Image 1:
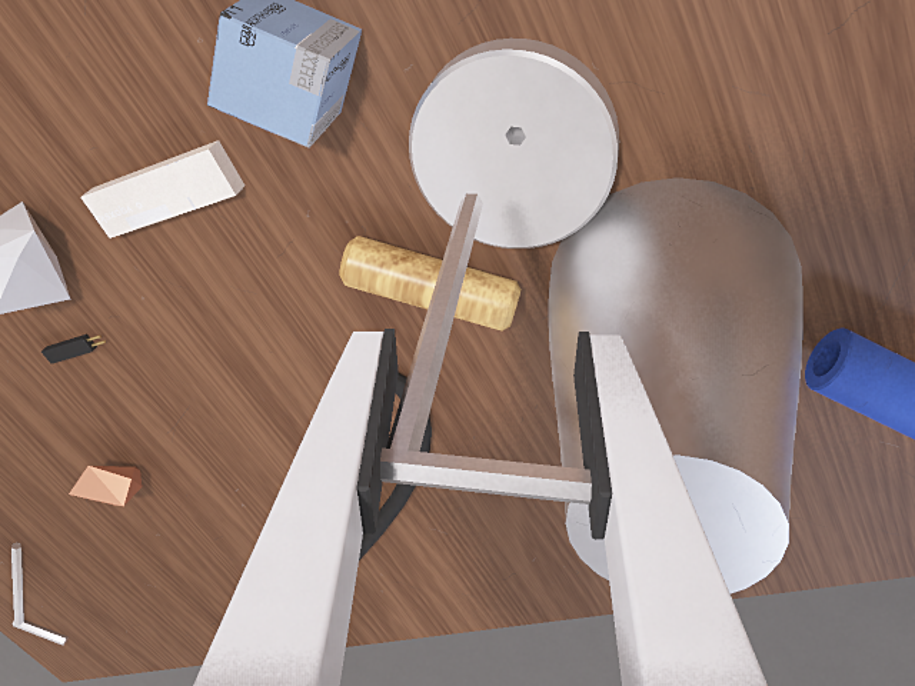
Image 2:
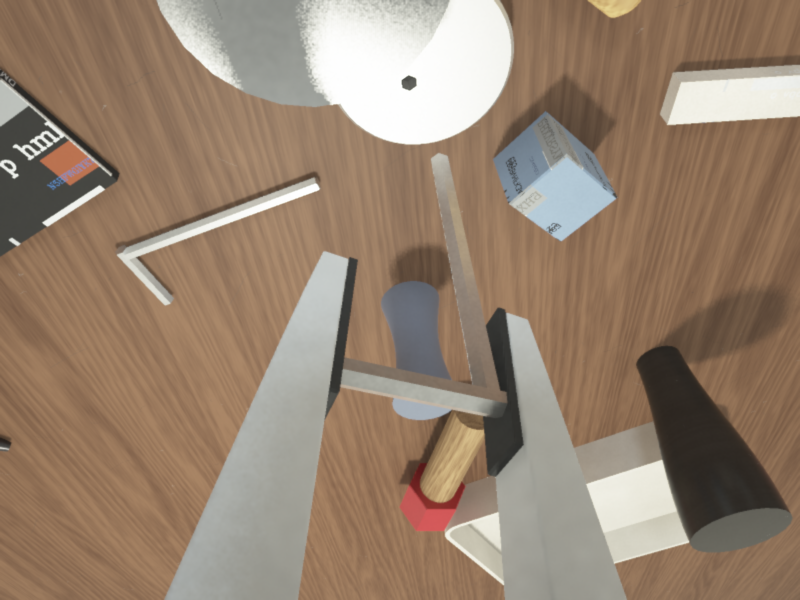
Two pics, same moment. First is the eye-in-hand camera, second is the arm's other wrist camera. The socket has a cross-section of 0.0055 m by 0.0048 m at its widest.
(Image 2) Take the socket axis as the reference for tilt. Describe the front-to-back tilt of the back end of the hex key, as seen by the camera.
Leaning toward the camera
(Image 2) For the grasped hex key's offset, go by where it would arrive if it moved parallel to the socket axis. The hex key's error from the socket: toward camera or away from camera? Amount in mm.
Away from camera, 2.4 mm.
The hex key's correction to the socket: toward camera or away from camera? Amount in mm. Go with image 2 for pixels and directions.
Toward camera, 2.4 mm.
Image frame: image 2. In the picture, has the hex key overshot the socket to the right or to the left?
It has overshot to the right.
